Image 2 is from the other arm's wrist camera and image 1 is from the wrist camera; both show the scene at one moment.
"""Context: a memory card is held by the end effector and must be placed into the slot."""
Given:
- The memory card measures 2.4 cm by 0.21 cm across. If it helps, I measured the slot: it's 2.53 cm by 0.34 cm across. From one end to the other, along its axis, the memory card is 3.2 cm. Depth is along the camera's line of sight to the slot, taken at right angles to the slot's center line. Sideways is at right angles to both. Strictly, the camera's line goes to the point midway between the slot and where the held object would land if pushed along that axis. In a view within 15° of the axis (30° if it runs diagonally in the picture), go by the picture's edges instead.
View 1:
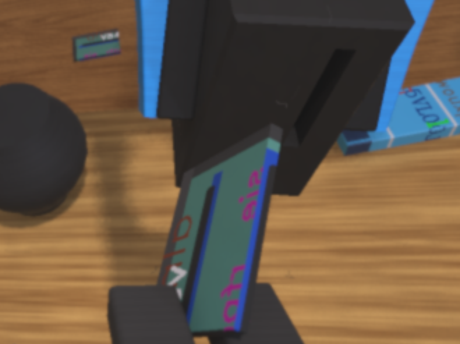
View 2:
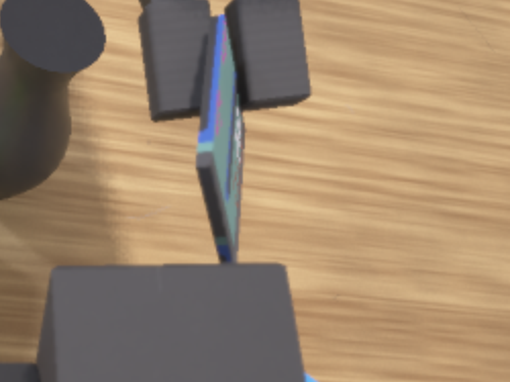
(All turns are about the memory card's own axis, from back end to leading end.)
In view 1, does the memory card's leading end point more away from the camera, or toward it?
Away

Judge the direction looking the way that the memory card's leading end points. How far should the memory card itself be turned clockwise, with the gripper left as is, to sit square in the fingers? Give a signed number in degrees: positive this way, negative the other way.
-18.9

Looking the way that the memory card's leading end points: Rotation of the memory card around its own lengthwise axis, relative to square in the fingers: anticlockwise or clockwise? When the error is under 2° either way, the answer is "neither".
Clockwise
